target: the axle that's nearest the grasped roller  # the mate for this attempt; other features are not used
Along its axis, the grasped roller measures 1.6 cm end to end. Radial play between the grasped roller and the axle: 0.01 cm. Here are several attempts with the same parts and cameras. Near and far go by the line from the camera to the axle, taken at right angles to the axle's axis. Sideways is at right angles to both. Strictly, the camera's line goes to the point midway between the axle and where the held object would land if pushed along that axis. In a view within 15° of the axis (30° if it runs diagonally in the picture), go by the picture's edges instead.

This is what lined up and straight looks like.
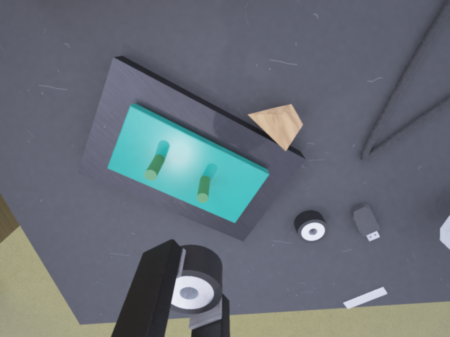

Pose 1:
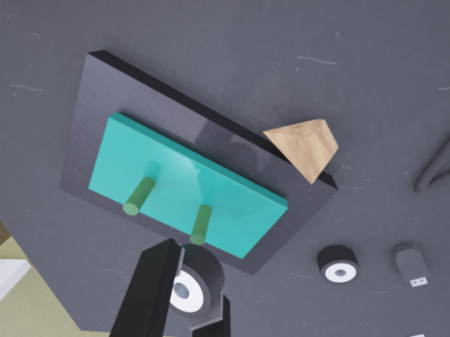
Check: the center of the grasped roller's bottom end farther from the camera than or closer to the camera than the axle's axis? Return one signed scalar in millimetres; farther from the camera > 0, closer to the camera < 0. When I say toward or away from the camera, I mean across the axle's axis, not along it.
2.1
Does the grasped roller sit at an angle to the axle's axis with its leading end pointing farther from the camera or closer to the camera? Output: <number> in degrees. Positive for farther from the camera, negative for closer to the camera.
9
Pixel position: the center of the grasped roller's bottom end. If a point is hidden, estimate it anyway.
(198, 269)
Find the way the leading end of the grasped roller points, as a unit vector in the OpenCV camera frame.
[0.40, -0.26, 0.88]

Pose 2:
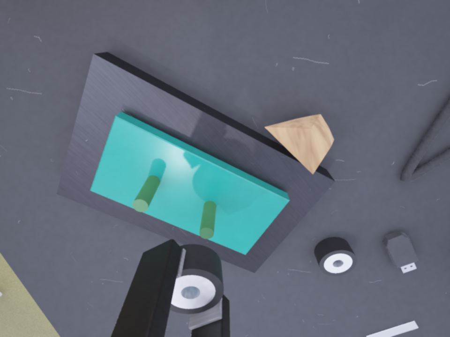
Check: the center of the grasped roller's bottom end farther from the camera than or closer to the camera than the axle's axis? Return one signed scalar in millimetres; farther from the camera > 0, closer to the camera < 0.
4.3
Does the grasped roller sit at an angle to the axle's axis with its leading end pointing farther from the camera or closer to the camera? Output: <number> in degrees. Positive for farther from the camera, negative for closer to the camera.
2
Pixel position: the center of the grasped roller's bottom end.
(191, 265)
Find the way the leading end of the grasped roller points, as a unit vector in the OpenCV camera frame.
[-0.08, -0.44, 0.89]

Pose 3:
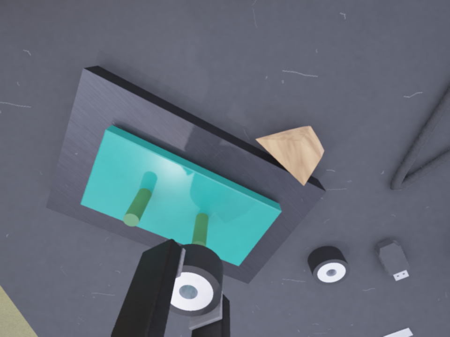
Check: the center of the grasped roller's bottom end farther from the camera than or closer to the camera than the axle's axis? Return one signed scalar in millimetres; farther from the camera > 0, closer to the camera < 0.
-1.1
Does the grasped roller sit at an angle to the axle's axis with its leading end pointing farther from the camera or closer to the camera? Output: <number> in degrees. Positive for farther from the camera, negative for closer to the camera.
6
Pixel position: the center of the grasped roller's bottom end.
(194, 267)
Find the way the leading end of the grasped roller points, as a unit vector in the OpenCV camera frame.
[0.05, -0.35, 0.94]

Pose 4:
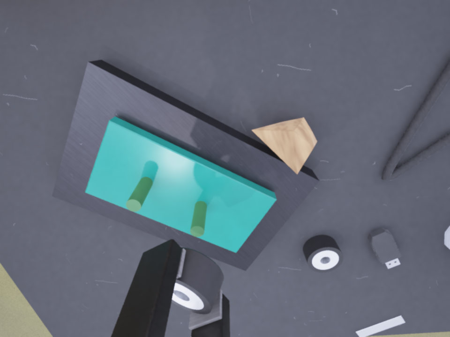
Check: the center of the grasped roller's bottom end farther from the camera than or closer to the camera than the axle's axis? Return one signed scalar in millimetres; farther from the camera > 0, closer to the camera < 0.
-2.0
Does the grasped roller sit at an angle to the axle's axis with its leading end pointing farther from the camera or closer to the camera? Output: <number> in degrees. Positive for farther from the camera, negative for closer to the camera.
-16
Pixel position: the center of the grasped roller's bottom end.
(196, 265)
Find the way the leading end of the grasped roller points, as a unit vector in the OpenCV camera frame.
[0.37, -0.59, 0.72]

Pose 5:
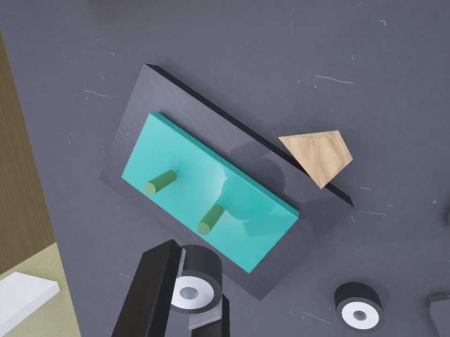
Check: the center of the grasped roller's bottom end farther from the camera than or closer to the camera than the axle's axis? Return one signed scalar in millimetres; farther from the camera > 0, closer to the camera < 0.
5.3
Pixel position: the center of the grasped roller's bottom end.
(192, 265)
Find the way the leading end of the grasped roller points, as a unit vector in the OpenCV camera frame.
[0.00, -0.46, 0.89]
